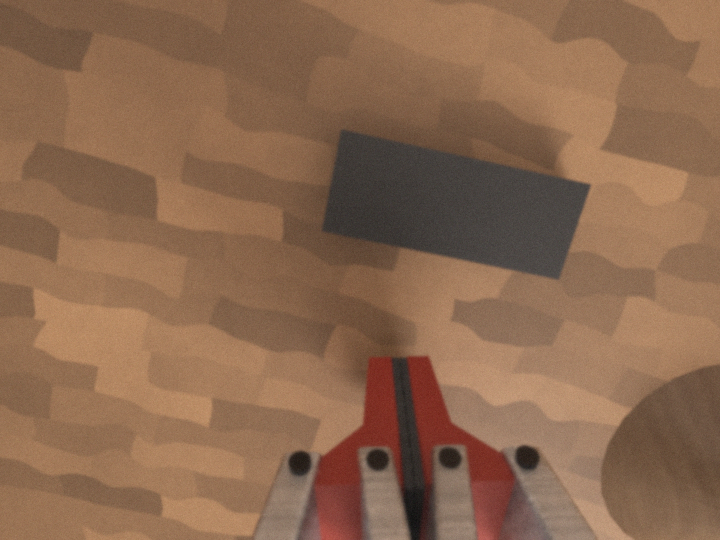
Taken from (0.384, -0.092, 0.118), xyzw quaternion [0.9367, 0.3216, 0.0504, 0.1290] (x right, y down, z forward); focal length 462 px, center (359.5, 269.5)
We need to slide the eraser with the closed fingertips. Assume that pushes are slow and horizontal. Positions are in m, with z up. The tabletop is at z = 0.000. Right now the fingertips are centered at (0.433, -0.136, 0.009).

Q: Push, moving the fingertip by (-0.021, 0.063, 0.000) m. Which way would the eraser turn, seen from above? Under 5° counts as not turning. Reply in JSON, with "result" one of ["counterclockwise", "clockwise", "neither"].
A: {"result": "counterclockwise"}

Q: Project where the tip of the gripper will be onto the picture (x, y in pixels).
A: (498, 144)
